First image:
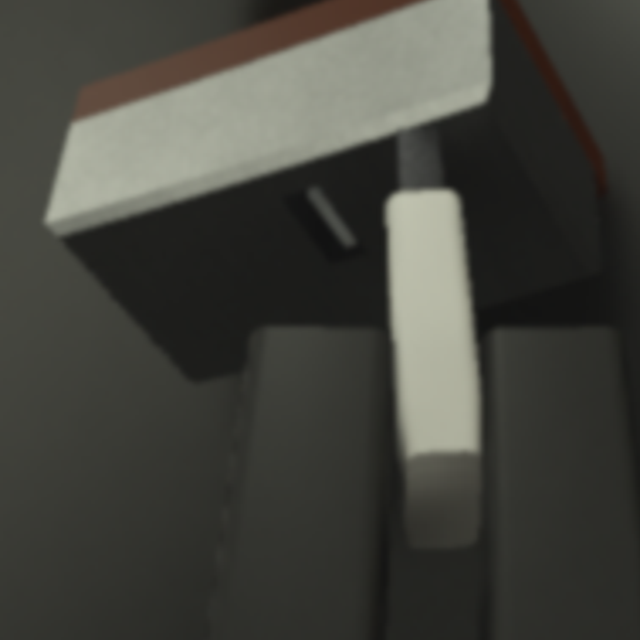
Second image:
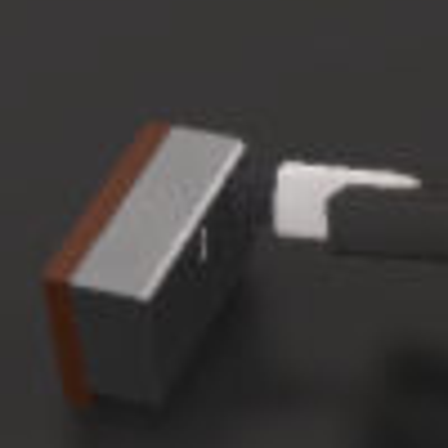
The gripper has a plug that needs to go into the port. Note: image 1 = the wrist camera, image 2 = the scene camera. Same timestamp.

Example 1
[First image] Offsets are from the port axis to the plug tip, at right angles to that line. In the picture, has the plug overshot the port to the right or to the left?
It has overshot to the right.

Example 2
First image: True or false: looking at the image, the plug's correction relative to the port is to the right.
False

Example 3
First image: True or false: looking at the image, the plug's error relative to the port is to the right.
True

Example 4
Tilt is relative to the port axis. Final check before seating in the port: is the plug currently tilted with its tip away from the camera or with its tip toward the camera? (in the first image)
It is tilted with its tip 5° away from the camera.

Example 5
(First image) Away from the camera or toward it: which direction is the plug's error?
Toward the camera.

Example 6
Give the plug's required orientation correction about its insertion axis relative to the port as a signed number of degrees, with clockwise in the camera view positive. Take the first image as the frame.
-25°

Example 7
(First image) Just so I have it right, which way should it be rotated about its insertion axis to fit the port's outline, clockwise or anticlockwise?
Anticlockwise

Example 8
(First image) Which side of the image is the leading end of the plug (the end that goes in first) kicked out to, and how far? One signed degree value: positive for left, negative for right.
4°

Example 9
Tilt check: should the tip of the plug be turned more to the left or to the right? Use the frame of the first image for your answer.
right
